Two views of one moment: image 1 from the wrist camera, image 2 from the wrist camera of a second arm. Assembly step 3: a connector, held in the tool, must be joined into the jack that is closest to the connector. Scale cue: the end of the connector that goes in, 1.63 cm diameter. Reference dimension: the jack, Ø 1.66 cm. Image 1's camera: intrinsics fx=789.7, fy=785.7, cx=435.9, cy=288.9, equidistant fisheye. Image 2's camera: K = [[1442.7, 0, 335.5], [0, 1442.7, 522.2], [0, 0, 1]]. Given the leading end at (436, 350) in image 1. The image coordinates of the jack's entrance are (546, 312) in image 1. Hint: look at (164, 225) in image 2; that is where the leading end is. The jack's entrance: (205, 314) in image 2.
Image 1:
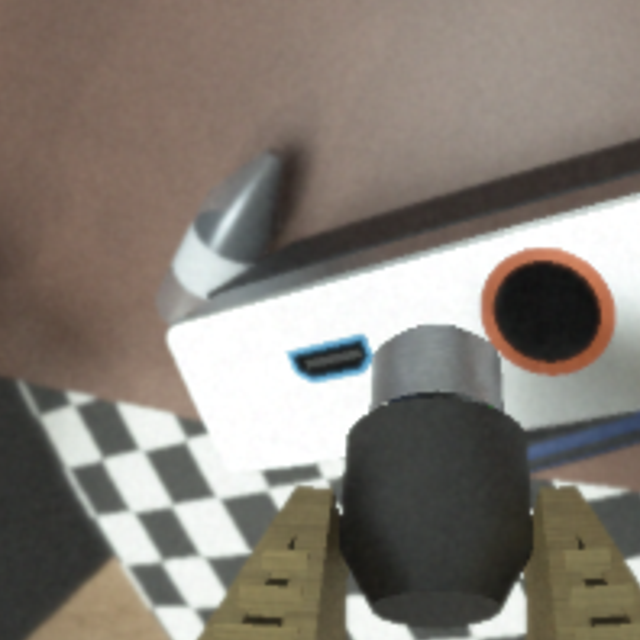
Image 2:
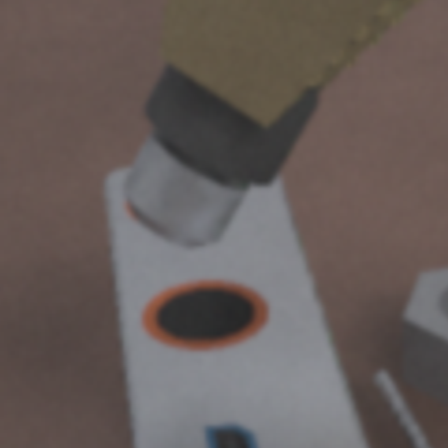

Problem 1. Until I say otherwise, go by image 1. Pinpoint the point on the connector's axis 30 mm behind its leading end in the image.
(436, 573)

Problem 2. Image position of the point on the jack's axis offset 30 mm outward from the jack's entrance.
(497, 405)

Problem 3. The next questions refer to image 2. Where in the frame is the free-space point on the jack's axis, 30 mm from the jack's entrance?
(190, 144)

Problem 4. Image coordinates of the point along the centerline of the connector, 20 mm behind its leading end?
(229, 108)

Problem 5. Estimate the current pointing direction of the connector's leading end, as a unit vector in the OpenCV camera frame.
[-0.51, 0.75, 0.41]

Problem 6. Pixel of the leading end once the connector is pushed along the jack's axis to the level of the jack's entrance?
(177, 347)

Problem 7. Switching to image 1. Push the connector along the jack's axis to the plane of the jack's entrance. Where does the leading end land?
(481, 292)

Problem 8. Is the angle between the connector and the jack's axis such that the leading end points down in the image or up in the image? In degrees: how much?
up, 29°

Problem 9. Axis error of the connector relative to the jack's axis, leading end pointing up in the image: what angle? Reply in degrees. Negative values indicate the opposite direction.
+29

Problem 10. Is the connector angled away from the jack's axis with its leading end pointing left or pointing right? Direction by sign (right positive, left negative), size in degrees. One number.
-16

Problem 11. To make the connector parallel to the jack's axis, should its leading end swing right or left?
right

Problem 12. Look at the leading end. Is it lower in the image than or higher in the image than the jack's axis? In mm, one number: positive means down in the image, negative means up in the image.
-2.0

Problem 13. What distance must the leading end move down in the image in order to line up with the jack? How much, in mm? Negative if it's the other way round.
+2.0
